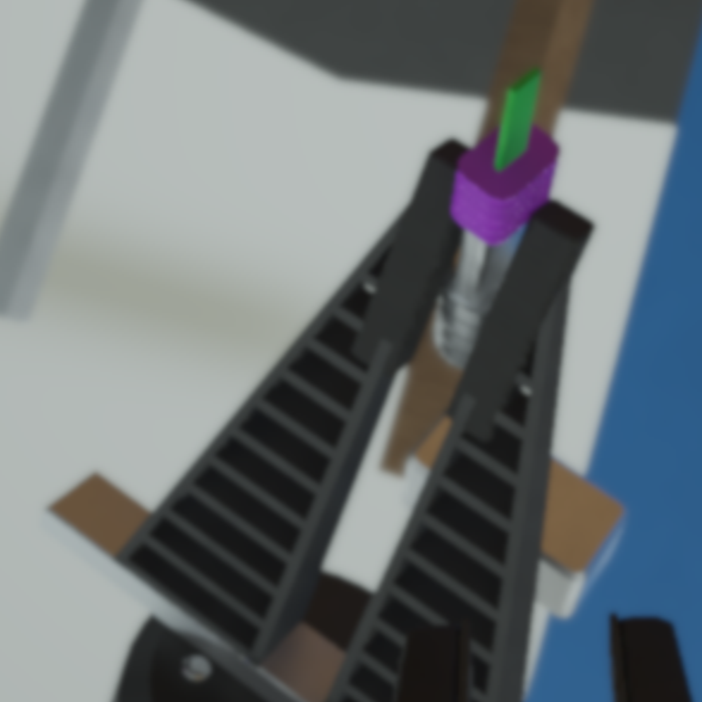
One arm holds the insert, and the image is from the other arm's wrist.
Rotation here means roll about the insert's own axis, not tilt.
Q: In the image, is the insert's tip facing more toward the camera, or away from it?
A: Toward

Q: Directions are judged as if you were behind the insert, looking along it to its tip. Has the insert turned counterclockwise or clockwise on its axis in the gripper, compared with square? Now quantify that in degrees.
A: 7° counterclockwise
